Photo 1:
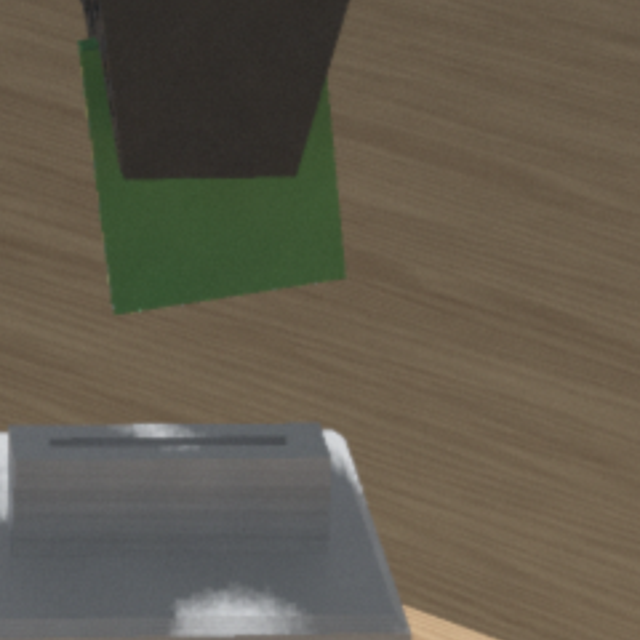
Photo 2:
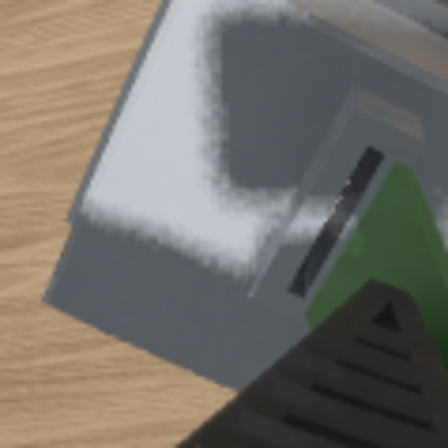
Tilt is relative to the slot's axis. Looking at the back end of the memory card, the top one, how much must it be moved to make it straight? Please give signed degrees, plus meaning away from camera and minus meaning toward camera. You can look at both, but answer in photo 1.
+17°
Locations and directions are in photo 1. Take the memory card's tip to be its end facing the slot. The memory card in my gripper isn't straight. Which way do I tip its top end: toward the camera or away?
Away from the camera.
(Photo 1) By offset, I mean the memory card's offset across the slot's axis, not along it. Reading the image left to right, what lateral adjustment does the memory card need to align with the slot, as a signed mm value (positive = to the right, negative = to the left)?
-5.8 mm
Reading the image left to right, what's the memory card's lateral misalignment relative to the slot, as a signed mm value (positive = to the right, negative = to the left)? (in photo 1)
+5.8 mm
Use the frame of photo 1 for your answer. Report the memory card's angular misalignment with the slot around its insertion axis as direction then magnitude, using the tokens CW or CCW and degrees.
CCW 2
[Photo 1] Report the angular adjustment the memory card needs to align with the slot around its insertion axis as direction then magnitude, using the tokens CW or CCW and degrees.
CW 2
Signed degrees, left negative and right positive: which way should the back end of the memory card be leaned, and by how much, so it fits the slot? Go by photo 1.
+7°
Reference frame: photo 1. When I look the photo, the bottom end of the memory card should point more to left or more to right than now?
left
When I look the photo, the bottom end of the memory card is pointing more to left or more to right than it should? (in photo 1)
right
